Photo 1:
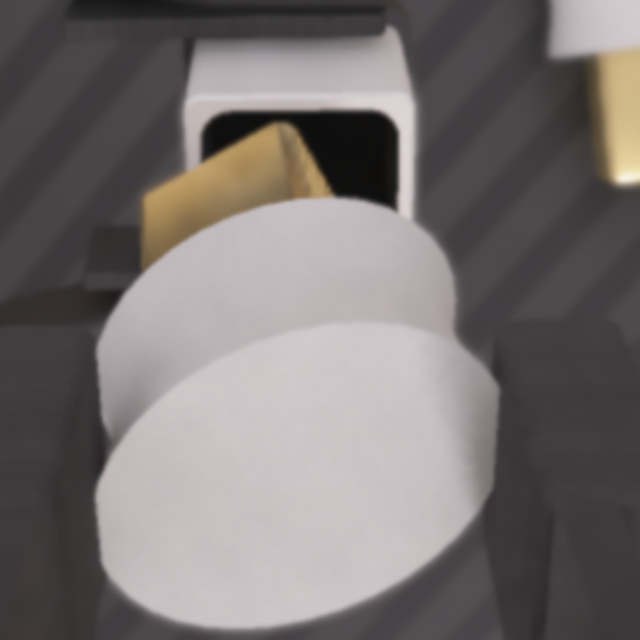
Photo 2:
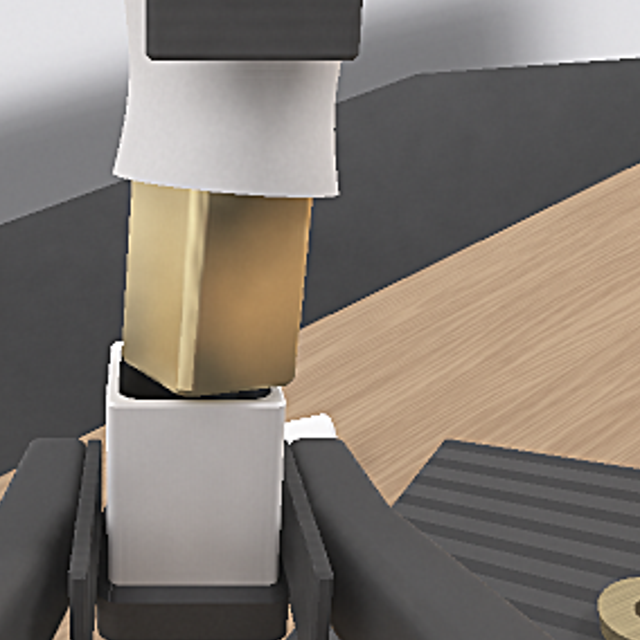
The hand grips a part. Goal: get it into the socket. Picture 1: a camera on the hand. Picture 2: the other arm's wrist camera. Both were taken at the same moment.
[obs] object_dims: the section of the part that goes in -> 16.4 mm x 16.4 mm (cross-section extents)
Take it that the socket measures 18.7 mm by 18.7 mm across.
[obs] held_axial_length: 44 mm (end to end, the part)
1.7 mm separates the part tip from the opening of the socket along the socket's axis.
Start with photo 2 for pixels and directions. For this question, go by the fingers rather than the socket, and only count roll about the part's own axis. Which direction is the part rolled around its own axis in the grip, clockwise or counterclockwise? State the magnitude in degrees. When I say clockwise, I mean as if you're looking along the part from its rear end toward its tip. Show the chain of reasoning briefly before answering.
Across its tip, its midline runs from x=149, y=376 to x=257, y=365
Square in the fingers, that would run from x=142, y=367 to x=268, y=374
So it's rolled about 28° counterclockwise
=> Counterclockwise, 28 degrees
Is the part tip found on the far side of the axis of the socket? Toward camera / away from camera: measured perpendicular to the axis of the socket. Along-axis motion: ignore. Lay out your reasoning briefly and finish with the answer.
Photo 2: tip at x=205, y=371, socket at x=191, y=369
Photo 1: tip at x=251, y=227, socket at x=300, y=206
Let g be the gap along the axis, d the offset away from photo 2's camera, and s the offset to the right in photo 2
s ≈ 1.7 mm
In photo 2 it looks -0.2 mm out along the axis: 0.92 g + 0.38 d = -0.2
In photo 1 it looks -4.7 mm across the axis (right is positive): 1.0 d - 0.08 s = -4.7
Solving: g = 1.7 mm, d = -4.6 mm
=> No
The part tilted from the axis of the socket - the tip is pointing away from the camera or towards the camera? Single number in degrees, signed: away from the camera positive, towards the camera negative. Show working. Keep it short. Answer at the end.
If it were straight, the part would be seen about 67° from end-on
It's seen about 73° from end-on
Its rear end leans 73 - 67 = 6° away from the camera, so its tip points towards the camera
=> -6
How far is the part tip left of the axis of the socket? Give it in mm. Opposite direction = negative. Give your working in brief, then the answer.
Tip at x=205, y=371, socket at x=191, y=369
Gap along the axis ≈ 1.7 mm
Pushed straight in, it lands at x=205, y=383
Its miss has a component of 13.6 px right
Scale that way ≈ 7.95 px/mm
Offset = 13.6 / 7.95 = 1.7 mm
=> -1.7
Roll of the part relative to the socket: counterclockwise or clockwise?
Counterclockwise
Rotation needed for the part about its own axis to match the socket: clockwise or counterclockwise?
Clockwise
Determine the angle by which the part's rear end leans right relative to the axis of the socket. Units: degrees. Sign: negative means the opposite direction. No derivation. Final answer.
3
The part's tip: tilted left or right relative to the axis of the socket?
Left
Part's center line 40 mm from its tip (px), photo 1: x=293, y=451
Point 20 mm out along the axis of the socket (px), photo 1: x=302, y=288
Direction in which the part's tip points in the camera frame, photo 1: [-0.10, -0.56, 0.82]
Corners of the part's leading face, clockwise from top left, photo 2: x=120, y=358, x=224, y=349, x=295, y=384, x=182, y=397
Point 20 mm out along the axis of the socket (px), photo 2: x=194, y=217
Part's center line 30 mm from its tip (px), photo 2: x=224, y=125
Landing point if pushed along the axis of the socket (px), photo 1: x=252, y=221
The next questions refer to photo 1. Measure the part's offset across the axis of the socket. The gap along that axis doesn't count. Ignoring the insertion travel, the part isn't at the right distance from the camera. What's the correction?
Bring it closer to the camera.
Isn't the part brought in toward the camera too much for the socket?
No
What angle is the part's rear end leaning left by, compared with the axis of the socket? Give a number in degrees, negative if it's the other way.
-5
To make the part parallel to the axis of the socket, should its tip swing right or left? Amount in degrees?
Right, 5 degrees
